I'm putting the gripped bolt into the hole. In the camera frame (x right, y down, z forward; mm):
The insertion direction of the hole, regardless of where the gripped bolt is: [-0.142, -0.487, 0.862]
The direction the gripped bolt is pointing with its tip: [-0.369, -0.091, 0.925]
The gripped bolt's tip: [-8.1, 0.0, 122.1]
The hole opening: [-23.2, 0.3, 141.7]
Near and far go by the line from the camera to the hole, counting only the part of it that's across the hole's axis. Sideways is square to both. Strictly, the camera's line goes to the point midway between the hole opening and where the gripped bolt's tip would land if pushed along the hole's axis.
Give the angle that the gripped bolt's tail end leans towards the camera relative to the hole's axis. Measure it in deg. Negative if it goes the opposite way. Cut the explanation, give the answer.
23
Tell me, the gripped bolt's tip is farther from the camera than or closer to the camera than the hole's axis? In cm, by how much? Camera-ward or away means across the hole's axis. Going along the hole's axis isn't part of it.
Closer, 0.98 cm
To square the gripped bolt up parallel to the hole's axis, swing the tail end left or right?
Left
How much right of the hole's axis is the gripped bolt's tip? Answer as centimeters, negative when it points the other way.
1.26
